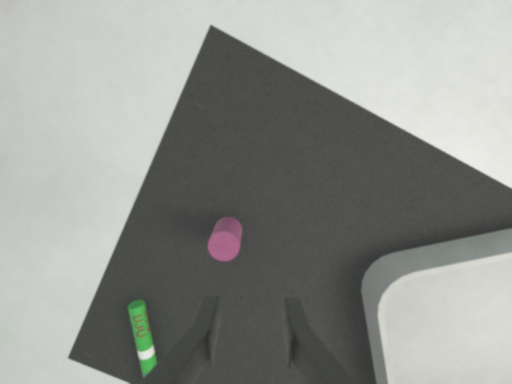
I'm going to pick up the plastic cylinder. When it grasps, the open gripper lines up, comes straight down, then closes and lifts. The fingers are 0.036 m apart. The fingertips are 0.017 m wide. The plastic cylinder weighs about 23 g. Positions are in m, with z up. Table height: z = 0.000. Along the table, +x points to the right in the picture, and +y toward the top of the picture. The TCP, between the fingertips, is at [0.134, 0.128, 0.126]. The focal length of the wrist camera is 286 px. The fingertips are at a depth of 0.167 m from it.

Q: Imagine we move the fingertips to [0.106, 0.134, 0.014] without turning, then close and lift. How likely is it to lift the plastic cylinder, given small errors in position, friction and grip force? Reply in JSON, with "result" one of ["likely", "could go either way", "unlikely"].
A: {"result": "could go either way"}
